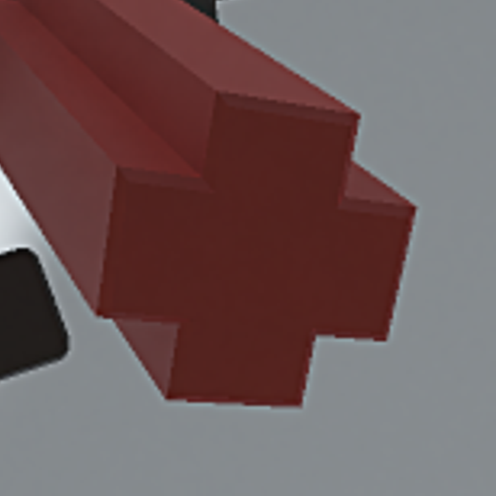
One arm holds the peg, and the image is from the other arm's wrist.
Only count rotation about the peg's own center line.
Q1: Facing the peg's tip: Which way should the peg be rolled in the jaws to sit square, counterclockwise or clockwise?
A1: counterclockwise
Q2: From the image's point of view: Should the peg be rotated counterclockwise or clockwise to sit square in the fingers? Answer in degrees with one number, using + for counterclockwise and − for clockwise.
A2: 23.3
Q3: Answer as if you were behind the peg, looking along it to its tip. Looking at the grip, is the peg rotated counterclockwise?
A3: yes
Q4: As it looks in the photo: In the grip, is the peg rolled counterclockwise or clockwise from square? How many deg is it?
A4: 23.3° clockwise
